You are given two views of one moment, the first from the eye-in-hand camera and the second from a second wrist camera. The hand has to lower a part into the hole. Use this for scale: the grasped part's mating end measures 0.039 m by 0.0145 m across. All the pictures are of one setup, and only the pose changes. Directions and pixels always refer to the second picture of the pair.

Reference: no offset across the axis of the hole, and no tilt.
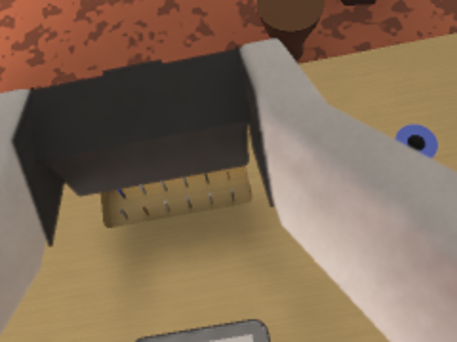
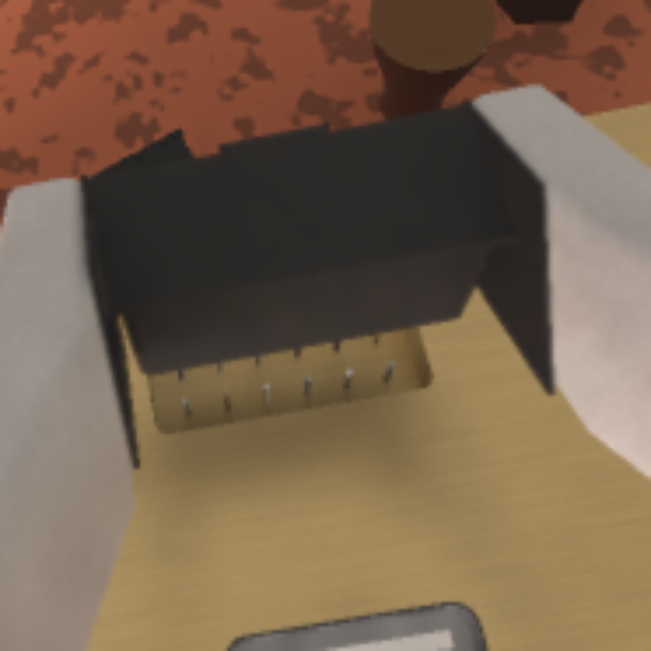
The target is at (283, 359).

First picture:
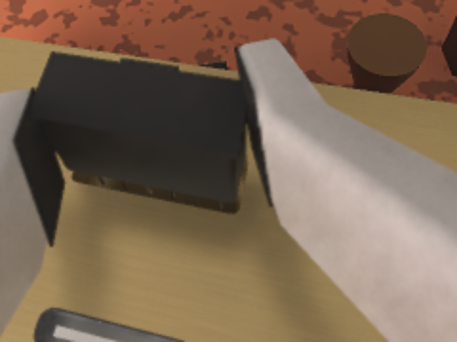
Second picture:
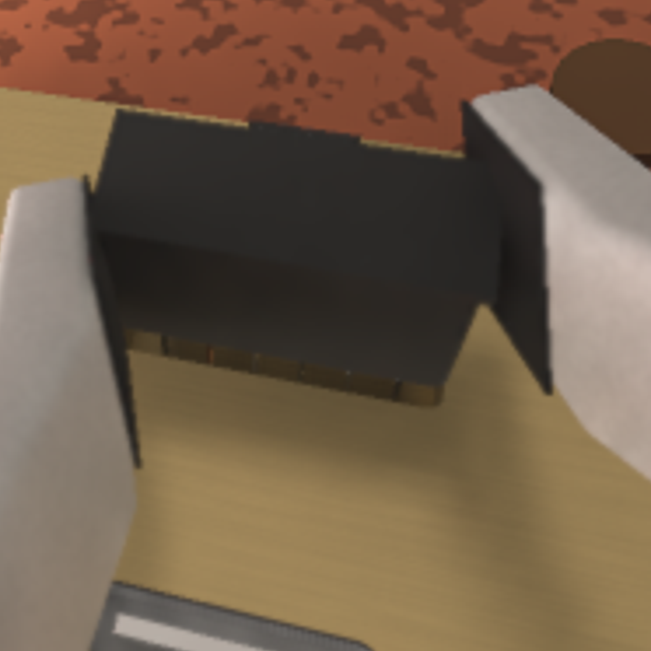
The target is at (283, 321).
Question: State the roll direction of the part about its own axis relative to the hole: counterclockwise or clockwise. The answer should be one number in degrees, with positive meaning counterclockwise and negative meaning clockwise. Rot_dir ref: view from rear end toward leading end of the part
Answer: 0

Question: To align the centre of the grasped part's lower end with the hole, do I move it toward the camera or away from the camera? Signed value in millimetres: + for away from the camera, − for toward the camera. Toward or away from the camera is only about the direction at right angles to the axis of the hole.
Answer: +0.2

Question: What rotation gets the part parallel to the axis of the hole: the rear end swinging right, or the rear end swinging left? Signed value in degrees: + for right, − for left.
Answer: 0

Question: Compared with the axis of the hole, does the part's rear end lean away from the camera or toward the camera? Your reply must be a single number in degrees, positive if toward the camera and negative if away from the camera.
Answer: 0

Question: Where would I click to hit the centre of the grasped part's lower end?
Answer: (284, 302)

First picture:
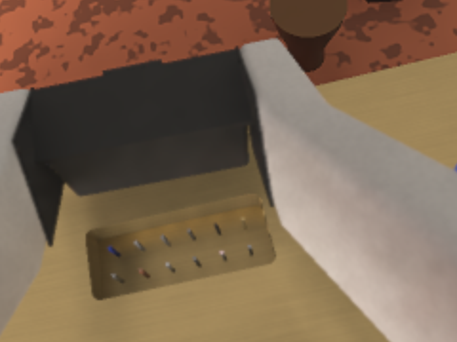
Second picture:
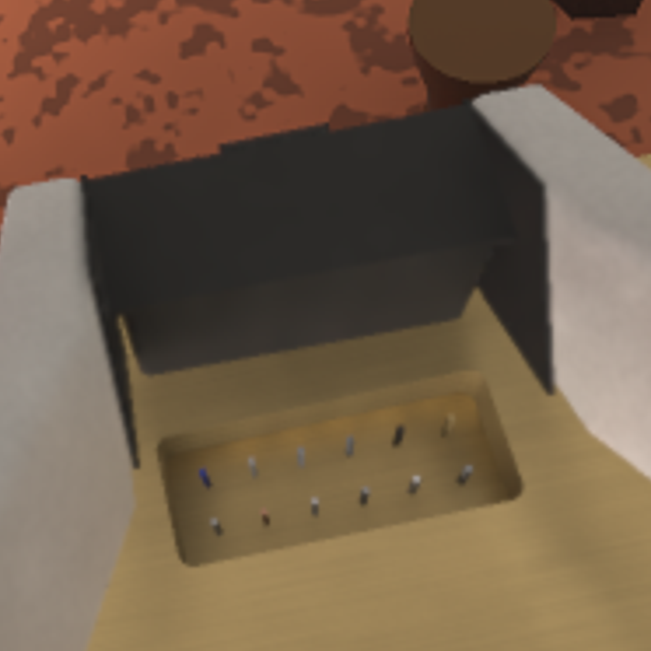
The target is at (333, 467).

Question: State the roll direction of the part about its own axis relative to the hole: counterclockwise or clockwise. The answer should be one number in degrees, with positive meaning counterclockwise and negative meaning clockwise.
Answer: -2

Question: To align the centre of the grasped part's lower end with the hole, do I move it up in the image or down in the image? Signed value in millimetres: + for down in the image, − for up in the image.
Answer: +20.3

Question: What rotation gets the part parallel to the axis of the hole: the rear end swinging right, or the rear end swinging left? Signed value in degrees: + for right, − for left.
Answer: -2

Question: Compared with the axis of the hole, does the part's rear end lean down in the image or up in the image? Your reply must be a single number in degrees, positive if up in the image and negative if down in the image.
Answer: 0

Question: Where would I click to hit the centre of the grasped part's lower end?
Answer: (287, 292)
